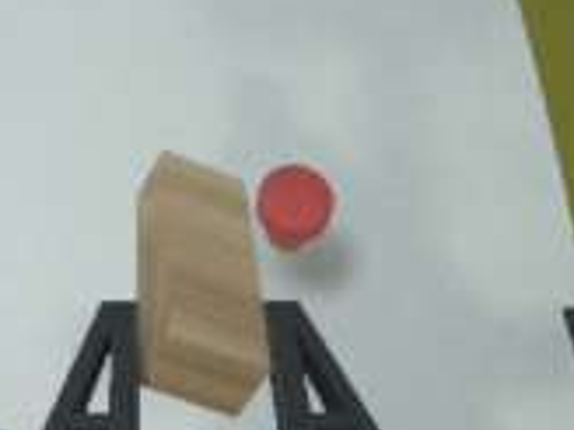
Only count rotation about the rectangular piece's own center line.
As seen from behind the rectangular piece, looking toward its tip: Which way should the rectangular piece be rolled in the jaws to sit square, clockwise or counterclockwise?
Counterclockwise
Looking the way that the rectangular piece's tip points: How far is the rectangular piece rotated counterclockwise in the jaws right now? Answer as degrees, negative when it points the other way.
-25
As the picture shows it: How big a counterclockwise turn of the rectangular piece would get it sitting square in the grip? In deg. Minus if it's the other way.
25
